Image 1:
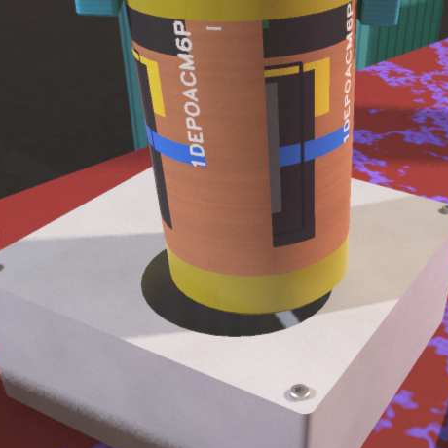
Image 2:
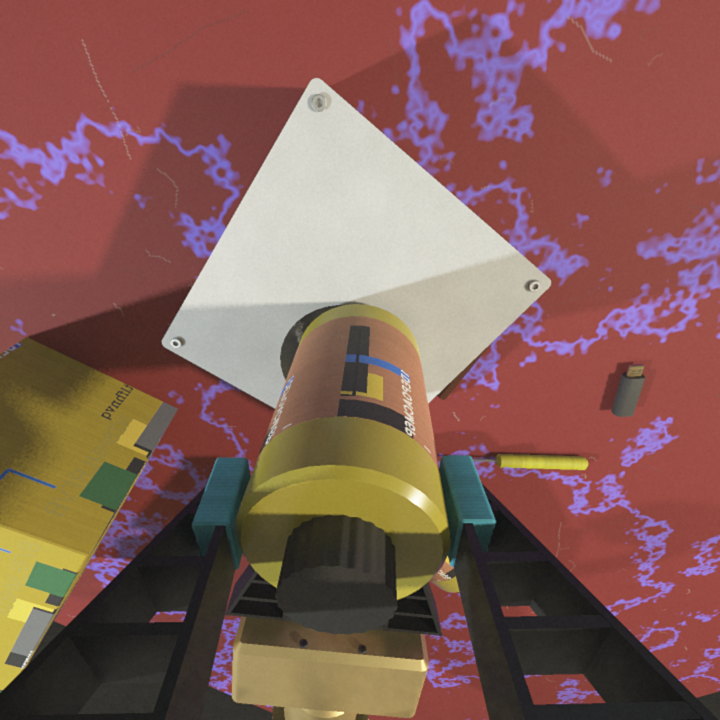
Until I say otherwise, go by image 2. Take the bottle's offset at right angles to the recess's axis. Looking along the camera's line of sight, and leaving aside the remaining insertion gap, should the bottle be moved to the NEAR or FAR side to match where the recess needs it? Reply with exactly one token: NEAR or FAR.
FAR
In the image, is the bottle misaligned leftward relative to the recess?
No
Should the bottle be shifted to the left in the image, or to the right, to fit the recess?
It should be shifted to the left.
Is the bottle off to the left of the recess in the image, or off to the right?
It's off to the right.
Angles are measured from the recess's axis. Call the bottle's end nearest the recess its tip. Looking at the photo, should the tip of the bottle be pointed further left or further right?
It should be pointed further left.
